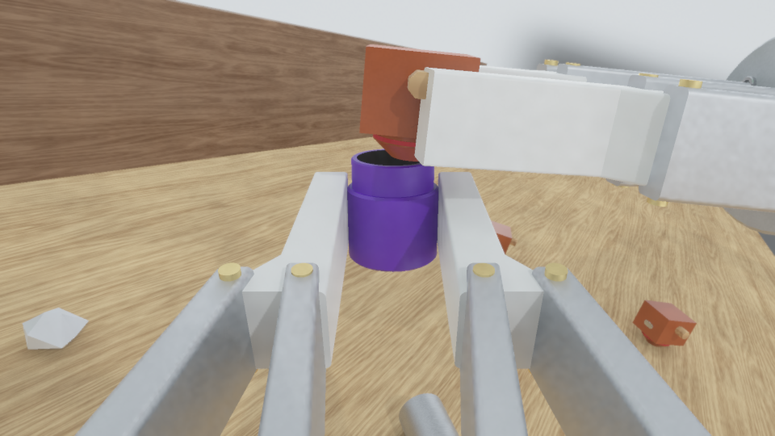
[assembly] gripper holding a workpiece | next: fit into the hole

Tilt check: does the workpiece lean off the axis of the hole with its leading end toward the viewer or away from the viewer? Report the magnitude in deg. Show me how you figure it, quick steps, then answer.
If it were straight, the workpiece would be seen about 77° from end-on
It's seen about 77° from end-on
Its back end leans 77 - 77 = 0°
So: 0 degrees
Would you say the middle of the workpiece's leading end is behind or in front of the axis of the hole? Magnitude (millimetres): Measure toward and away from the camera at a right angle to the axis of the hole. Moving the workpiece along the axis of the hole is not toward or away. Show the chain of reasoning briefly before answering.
Leading end at (409, 156), hole at (392, 157)
Gap along the axis ≈ 1.9 mm
Pushed straight in, it lands at (409, 163)
Its miss has a component of 6.0 px toward the viewer
Scale that way ≈ 0.78 px/mm
Offset = 6.0 / 0.78 = 7.7 mm
So: 7.7 mm in front
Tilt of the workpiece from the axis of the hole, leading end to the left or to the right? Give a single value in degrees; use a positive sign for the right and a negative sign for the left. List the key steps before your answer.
Leading end at (409, 156)
20 mm back along its center line: (417, 83)
If it were straight, that would be at (410, 83)
The difference has a component of 7.3 px to the right
At about 3.74 px/mm, that's 7.3 / 3.74 = 2.0 mm
Its back end leans asin(2.0 / 20) = 6° that way, so its leading end points to the left
So: -6
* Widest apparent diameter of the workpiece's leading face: 37 px
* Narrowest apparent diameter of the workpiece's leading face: 8 px
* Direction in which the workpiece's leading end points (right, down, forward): [-0.10, 0.94, 0.33]
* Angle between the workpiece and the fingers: 90 degrees
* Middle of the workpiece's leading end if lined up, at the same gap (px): (392, 150)
